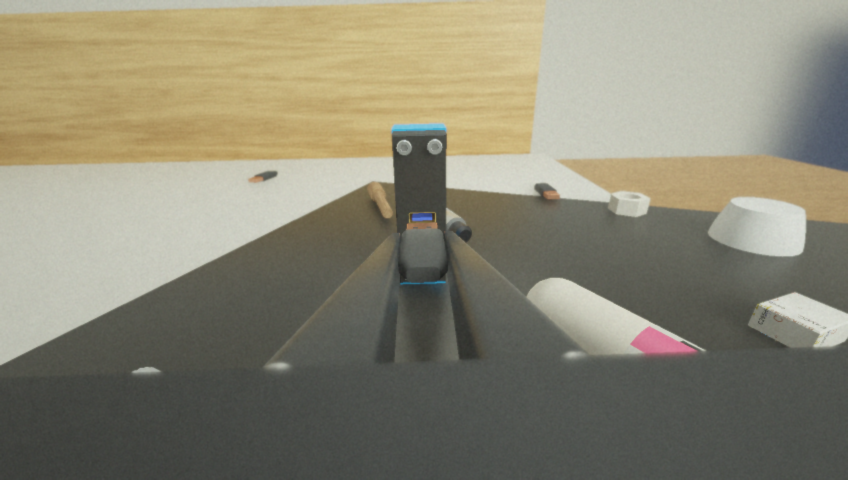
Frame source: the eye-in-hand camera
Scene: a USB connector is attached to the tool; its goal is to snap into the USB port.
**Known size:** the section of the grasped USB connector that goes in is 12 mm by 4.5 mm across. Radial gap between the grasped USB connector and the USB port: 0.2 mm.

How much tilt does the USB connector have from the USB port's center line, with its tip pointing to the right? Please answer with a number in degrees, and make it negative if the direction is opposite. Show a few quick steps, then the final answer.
Tip at x=422, y=228
30 mm back along its center line: x=422, y=258
If it were straight, that would be at x=423, y=263
The difference has a component of 0.4 px to the left
At about 3.07 px/mm, that's 0.4 / 3.07 = 0.1 mm
Its rear end leans asin(0.1 / 30) = 0° that way
=> 0
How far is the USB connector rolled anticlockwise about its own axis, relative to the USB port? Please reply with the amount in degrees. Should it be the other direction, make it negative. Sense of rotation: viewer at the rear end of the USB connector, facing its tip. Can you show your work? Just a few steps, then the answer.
Across its tip, its midline runs from x=407, y=228 to x=436, y=227
Matched to the USB port, that would run from x=407, y=228 to x=436, y=227
So it's rolled about 0°
=> 0
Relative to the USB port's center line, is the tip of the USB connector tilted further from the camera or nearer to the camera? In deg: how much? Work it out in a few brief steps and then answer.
If it were straight, the USB connector would be seen about 23° from end-on
It's seen about 19° from end-on
Its rear end leans 23 - 19 = 4° nearer to the camera, so its tip points further from the camera
=> 4 degrees further
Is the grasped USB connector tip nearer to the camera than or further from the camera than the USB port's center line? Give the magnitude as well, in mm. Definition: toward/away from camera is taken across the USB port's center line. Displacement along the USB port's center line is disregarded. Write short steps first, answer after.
Tip at x=422, y=228, USB port at x=422, y=217
Gap along the axis ≈ 28.8 mm
Pushed straight in, it lands at x=421, y=205
Its miss has a component of 12.7 px nearer to the camera
Scale that way ≈ 1.94 px/mm
Offset = 12.7 / 1.94 = 6.5 mm
=> 6.5 mm nearer
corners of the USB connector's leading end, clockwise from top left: x=407, y=223, x=436, y=222, x=437, y=232, x=407, y=233
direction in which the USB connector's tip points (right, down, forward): [-0.01, -0.36, 0.93]
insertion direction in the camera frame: [-0.02, -0.41, 0.91]
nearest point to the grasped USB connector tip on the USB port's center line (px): x=423, y=242
